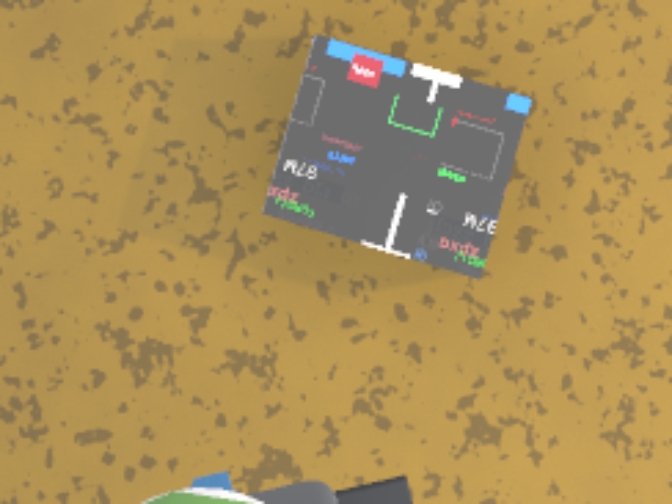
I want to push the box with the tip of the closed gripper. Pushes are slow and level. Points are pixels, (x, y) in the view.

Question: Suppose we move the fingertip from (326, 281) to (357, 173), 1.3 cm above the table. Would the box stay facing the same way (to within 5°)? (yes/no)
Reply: no
